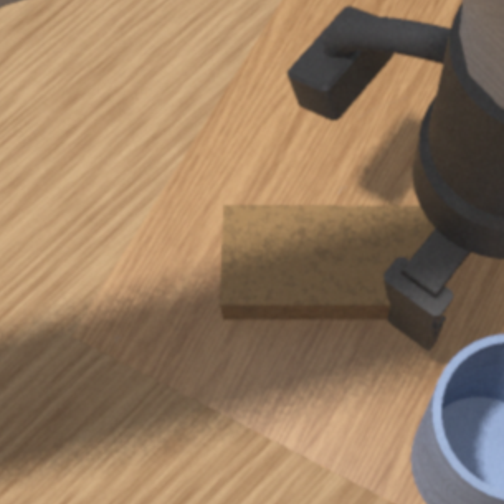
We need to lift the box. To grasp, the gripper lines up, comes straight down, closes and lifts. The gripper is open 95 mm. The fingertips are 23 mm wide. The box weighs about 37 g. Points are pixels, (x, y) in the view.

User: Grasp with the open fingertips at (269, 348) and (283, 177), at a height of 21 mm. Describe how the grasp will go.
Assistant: It's held firmly, and lifts cleanly.
